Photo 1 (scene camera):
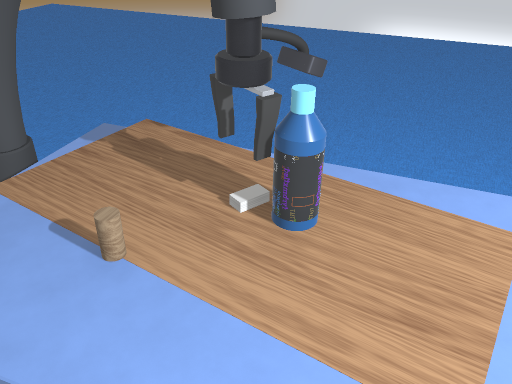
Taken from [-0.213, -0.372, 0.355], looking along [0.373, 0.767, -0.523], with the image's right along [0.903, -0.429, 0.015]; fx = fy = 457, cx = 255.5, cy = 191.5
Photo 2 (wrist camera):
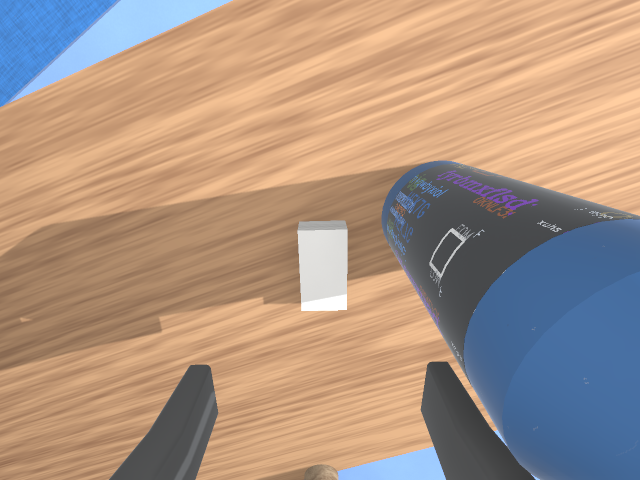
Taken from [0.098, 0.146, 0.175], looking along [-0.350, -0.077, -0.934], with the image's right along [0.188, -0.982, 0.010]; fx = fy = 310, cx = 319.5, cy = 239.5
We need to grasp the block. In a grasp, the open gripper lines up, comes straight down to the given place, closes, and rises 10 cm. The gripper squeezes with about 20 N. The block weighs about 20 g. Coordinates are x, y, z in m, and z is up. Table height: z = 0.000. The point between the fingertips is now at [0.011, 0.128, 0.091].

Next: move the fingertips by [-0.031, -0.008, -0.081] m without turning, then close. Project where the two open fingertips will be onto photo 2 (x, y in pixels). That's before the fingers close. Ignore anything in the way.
[263, 325] and [379, 323]

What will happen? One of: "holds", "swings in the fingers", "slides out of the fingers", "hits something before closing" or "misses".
misses

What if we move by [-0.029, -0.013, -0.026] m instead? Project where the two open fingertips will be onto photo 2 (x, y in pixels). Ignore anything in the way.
[254, 396] and [412, 394]

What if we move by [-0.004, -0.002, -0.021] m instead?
[234, 358] and [409, 356]

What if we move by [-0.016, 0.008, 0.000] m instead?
[190, 420] and [391, 417]
